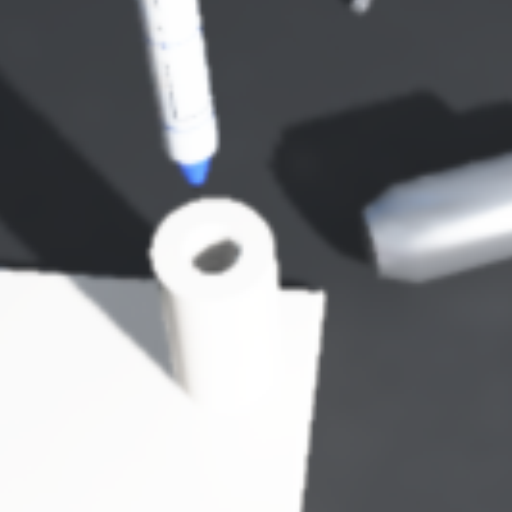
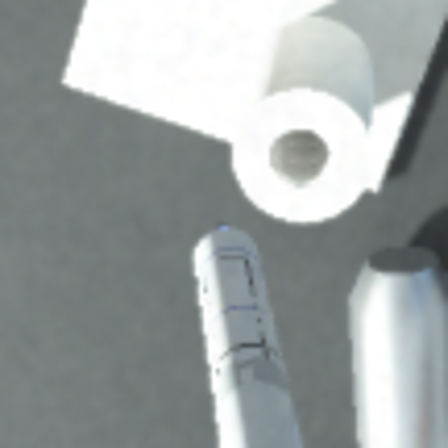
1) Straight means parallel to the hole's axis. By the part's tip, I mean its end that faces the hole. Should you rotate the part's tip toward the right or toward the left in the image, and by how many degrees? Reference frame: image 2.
Toward the right, 9°
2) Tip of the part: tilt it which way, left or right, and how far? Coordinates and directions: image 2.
9° to the right
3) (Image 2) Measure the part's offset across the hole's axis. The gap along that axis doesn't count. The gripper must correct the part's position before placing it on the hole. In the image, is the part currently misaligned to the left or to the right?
To the left
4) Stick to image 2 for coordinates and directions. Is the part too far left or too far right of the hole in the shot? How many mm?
Left, 9.1 mm
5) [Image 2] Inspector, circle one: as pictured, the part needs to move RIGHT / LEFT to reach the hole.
Right
